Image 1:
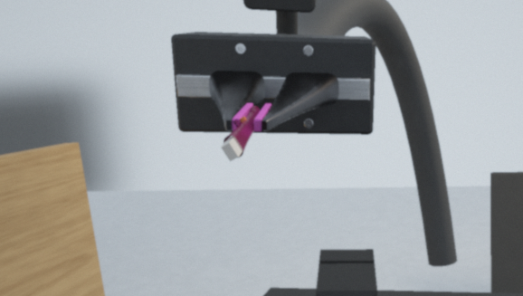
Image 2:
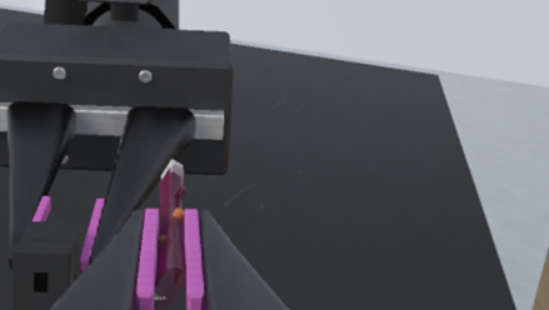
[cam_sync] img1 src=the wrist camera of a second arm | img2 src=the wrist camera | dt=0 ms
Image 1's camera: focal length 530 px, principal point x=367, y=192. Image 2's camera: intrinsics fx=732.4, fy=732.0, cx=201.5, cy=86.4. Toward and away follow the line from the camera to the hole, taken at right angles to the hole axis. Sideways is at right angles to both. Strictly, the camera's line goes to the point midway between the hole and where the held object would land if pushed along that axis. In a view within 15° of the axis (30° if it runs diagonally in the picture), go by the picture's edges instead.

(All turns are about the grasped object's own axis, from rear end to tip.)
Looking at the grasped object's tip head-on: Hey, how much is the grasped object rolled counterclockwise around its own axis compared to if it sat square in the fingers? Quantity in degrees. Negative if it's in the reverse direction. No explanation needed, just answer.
+30

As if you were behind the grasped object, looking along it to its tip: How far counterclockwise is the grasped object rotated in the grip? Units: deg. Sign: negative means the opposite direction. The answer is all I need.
-30

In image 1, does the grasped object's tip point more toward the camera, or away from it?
Toward

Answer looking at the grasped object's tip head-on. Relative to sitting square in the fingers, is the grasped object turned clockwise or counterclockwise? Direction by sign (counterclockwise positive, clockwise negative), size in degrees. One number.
+30

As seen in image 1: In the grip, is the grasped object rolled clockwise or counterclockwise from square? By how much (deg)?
30° counterclockwise
